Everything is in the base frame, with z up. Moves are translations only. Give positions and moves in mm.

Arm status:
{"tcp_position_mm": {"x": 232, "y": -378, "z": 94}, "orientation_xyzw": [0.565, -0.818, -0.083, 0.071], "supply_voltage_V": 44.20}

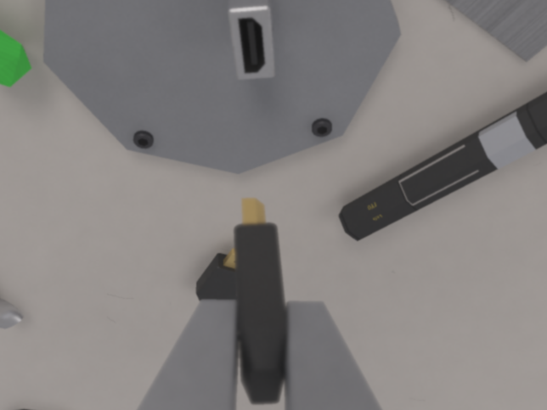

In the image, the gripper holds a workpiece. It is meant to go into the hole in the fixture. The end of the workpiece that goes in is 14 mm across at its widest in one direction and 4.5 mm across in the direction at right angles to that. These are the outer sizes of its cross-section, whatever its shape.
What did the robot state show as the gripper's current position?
{"x": 232, "y": -378, "z": 94}

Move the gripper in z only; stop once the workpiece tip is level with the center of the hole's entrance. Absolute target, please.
{"x": 232, "y": -378, "z": 49}

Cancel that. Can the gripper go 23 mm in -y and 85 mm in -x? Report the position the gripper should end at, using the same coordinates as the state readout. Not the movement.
{"x": 147, "y": -401, "z": 94}
